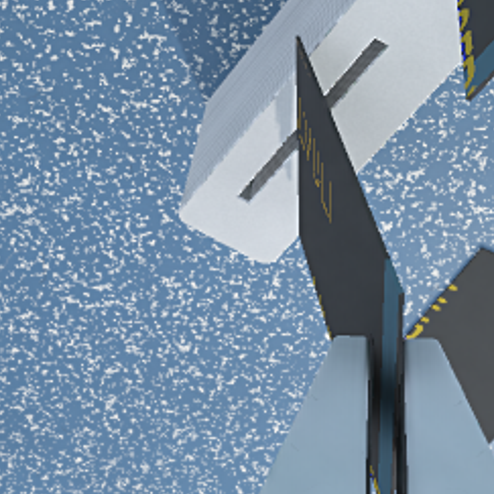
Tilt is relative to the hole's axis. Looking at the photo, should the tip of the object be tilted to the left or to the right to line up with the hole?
To the right.
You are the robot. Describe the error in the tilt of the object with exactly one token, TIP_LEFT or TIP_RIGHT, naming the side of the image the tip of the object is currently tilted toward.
TIP_LEFT
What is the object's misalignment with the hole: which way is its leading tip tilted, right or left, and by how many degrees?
Left, 14 degrees
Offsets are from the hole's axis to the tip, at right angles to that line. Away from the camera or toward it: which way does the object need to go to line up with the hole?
toward
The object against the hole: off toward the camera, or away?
away
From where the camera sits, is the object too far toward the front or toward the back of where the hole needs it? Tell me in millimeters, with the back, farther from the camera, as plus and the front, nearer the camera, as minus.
+2 mm
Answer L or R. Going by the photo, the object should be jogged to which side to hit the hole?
R
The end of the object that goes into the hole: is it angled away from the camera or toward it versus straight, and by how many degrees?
Away from the camera, 6°
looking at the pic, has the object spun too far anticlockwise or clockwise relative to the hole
anticlockwise
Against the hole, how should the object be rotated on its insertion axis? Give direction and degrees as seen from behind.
Clockwise 35°
